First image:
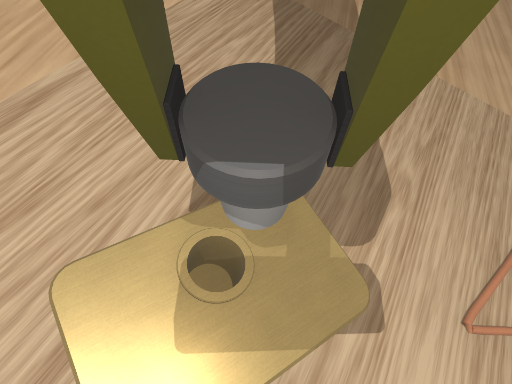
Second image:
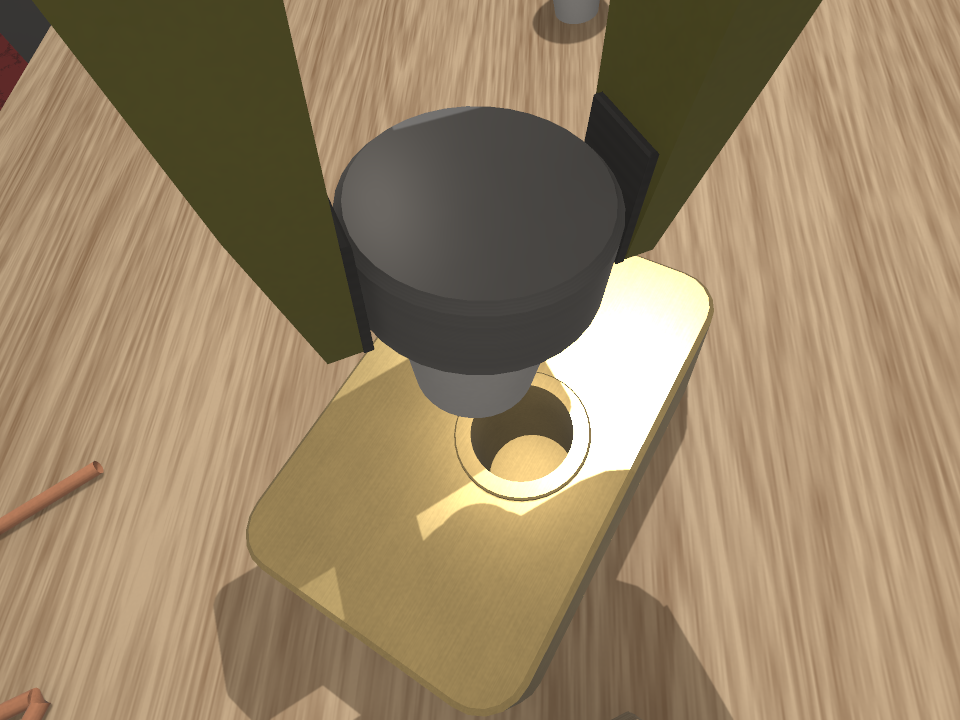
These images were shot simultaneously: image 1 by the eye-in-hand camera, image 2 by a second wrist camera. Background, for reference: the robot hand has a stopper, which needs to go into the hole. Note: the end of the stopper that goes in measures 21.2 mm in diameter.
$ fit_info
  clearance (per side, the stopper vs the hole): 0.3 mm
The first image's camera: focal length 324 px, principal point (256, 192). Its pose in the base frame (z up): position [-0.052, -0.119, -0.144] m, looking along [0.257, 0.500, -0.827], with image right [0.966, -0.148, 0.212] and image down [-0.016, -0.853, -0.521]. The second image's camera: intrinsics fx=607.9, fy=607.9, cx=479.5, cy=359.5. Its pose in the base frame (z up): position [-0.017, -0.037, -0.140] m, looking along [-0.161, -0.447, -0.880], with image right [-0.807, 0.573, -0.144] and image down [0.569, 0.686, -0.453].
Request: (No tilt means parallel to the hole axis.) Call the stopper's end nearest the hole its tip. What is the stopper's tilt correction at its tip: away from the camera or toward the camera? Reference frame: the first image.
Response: The tip needs 3° toward the camera.
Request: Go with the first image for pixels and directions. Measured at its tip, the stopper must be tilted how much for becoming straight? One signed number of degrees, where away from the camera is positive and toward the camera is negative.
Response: -3°
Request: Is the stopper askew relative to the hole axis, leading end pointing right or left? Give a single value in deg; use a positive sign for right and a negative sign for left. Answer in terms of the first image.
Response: 10
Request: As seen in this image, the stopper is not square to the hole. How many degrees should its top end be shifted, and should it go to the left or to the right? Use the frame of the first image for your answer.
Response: 10 degrees, to the right
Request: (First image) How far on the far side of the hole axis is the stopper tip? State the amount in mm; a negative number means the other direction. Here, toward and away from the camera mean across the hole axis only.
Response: 4.4
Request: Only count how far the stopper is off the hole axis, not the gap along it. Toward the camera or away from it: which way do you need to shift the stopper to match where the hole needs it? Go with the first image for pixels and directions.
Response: Toward
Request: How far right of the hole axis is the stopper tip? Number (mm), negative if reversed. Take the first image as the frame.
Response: 4.3
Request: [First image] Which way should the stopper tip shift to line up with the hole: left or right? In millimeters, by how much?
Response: left, 4.3 mm
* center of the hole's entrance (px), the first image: (216, 262)
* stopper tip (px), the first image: (254, 200)
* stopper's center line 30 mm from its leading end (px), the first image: (257, 121)
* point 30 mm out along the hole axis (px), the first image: (228, 228)
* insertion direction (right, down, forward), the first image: [-0.21, 0.52, 0.83]
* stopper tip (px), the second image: (474, 364)
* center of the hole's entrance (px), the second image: (521, 431)
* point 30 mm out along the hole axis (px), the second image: (506, 368)
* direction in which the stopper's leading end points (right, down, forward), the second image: [-0.02, 0.53, 0.85]
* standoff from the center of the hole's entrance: 42.3 mm
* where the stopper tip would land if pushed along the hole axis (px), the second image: (505, 455)
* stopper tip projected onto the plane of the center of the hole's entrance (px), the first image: (231, 256)
